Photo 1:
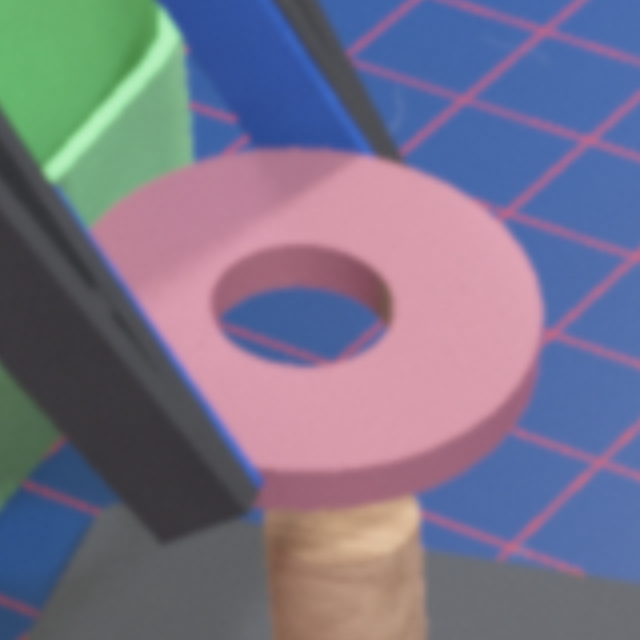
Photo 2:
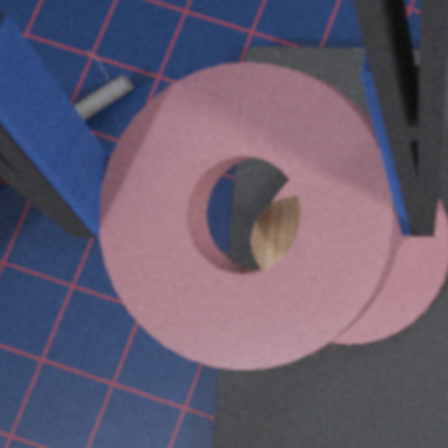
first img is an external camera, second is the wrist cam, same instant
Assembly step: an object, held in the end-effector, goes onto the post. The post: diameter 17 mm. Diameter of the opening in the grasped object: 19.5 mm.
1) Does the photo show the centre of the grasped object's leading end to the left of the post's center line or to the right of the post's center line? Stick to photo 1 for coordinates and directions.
Left
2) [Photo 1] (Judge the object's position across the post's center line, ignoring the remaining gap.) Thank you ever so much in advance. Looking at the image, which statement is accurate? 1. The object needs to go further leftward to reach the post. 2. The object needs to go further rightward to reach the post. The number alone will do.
2
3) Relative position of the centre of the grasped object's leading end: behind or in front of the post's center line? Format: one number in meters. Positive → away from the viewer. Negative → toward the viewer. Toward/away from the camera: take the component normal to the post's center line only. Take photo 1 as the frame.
+0.0019
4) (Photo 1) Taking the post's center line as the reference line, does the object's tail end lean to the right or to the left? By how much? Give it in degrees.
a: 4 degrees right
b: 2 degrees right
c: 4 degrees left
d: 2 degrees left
a
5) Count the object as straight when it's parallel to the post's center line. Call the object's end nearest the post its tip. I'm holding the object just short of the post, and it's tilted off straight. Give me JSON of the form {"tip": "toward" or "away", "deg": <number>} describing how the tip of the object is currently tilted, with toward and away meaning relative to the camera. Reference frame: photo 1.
{"tip": "away", "deg": 7}
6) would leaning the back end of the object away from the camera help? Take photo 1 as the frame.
yes
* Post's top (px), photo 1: (341, 516)
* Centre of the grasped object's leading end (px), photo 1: (301, 347)
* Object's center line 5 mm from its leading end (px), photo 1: (302, 312)
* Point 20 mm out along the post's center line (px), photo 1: (330, 365)
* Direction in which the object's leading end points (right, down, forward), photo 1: [-0.07, 0.67, 0.74]
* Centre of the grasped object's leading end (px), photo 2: (260, 213)
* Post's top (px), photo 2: (293, 238)
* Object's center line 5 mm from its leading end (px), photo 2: (246, 214)
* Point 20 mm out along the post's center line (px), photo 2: (257, 233)
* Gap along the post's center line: 0.0212 m
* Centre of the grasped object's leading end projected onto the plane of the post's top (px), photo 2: (298, 221)
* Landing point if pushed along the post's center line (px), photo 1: (313, 507)
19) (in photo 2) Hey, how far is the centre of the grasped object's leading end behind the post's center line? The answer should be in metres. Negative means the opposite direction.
-0.0002
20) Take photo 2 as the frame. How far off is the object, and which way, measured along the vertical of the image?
3.5 mm toward the top
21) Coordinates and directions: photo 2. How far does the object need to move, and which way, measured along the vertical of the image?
3.5 mm toward the bottom
